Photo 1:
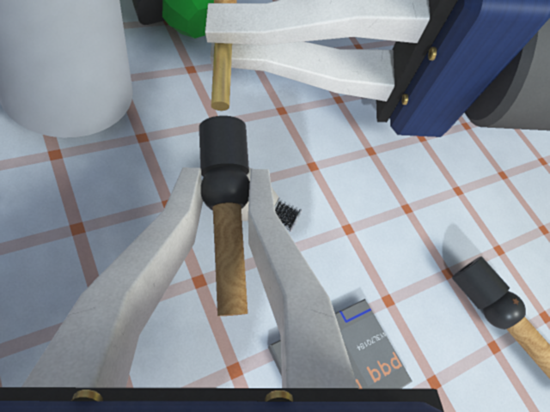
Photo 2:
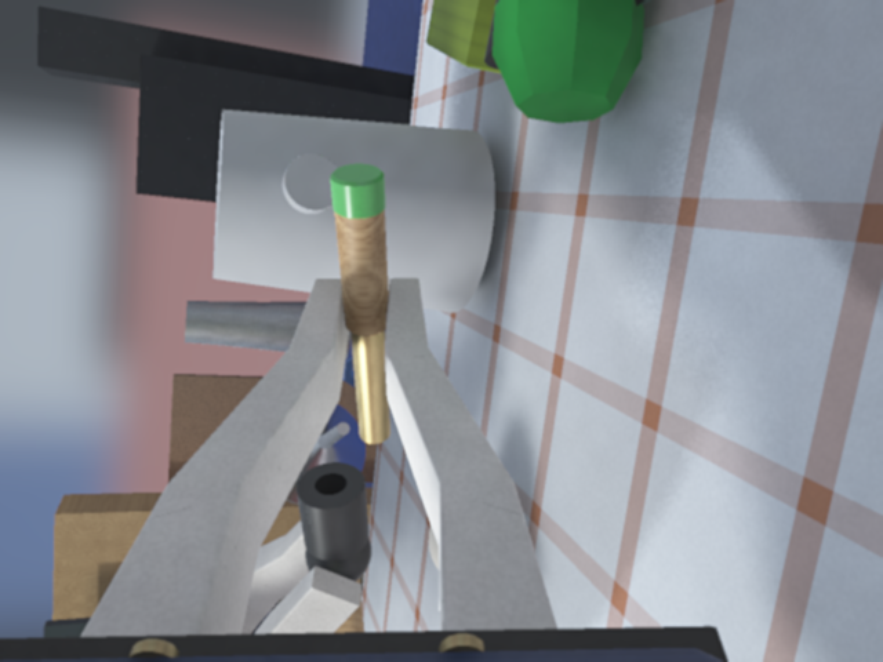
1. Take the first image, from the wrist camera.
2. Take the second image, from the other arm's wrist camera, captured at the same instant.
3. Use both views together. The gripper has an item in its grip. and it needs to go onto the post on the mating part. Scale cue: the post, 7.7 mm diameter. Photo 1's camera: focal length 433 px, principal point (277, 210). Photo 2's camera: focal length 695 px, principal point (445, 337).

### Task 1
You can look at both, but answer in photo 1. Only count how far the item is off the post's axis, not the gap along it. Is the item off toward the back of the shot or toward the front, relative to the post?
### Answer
Toward the front
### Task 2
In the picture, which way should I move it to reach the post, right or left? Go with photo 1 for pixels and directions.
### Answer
left
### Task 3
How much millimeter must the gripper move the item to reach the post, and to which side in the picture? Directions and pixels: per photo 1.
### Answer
1.3 mm to the left
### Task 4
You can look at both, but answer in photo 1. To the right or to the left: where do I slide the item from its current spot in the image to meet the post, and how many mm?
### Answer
To the left, 1.3 mm
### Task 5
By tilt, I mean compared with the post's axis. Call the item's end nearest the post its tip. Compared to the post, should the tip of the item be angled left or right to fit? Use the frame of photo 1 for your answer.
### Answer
Right.
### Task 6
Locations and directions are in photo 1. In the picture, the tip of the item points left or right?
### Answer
left
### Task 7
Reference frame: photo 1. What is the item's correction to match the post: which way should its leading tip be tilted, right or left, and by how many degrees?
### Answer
Right, 5 degrees
